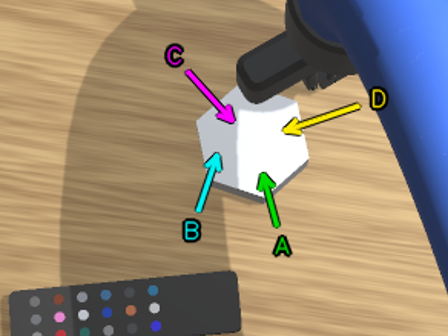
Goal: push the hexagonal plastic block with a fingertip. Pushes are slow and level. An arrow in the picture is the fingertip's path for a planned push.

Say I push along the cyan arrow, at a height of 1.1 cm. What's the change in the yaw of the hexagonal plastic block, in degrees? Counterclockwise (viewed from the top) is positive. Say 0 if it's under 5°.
-26
